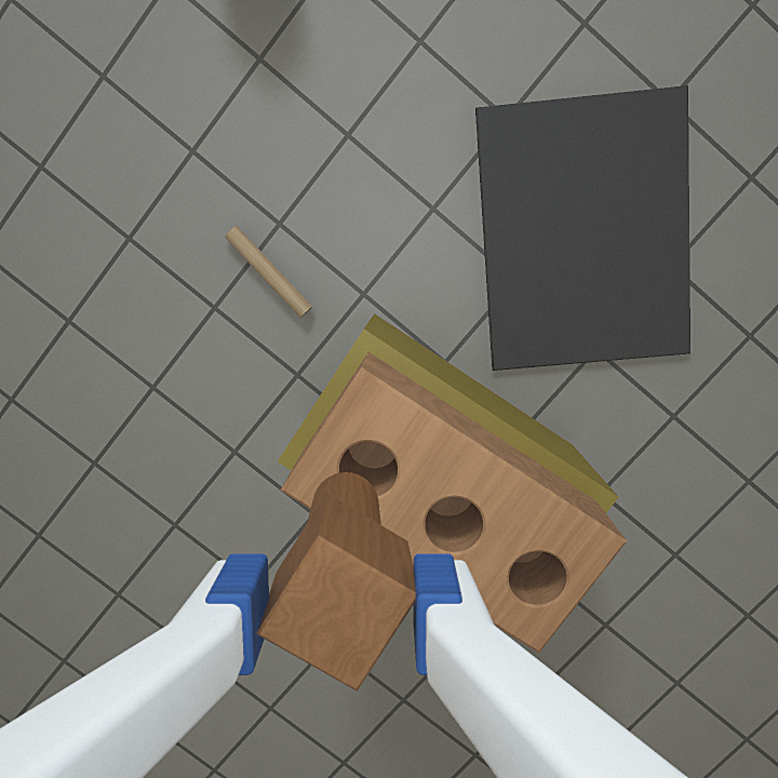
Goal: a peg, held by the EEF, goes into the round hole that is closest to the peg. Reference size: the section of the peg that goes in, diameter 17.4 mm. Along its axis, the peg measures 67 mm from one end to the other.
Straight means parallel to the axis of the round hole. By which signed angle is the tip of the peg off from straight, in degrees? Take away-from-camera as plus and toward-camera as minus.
+6°

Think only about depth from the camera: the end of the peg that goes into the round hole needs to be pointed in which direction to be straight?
Toward the camera

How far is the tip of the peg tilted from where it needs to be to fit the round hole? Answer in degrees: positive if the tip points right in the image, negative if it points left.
-3°

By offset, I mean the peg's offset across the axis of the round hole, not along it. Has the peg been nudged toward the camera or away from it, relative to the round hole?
Away from it

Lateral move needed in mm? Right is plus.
4.0 mm

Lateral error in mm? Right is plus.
-4.0 mm

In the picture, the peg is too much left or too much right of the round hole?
Too much left
